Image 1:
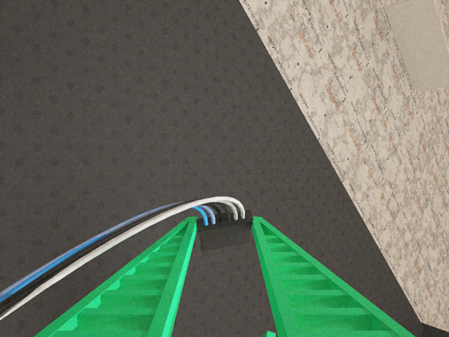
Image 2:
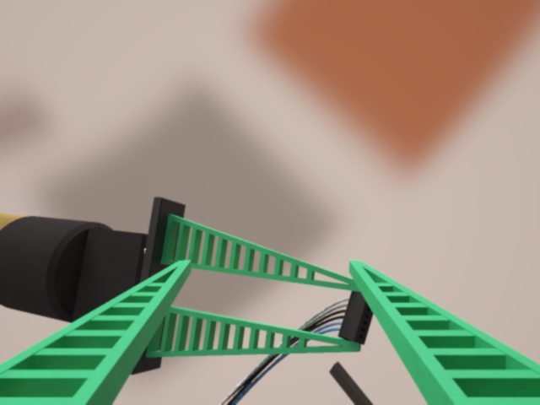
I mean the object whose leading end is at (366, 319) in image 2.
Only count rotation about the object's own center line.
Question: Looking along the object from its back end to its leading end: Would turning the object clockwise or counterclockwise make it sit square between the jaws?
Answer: Clockwise
